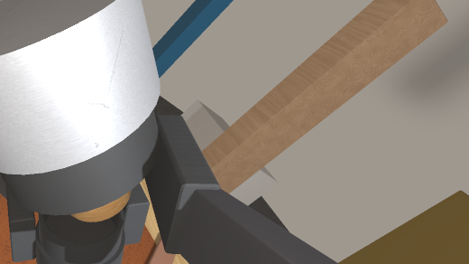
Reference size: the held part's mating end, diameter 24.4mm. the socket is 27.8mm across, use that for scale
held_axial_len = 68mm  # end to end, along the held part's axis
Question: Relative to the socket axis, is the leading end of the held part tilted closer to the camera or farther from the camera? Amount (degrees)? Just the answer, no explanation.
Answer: farther, 3°

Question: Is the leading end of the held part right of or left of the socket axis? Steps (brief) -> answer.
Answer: Leading end at (98, 195), socket at (81, 211)
Gap along the axis ≈ 8.4 mm
Pushed straight in, it lands at (96, 212)
Its miss has a component of 15.3 px right
Scale that way ≈ 2.74 px/mm
Offset = 15.3 / 2.74 = 5.6 mm
Answer: right

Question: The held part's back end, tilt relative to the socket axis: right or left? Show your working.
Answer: Leading end at (98, 195)
50 mm back along its center line: (48, 72)
If it were straight, that would be at (110, 63)
The difference has a component of 61.1 px left
At about 3.55 px/mm, that's 61.1 / 3.55 = 17.2 mm
Its back end leans asin(17.2 / 50) = 20° that way, so its leading end points right
Answer: left

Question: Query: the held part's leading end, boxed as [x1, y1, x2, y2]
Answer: [67, 172, 130, 222]

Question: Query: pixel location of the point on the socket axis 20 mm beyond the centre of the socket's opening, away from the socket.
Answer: (83, 168)

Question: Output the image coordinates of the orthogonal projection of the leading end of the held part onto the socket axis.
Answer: (82, 194)
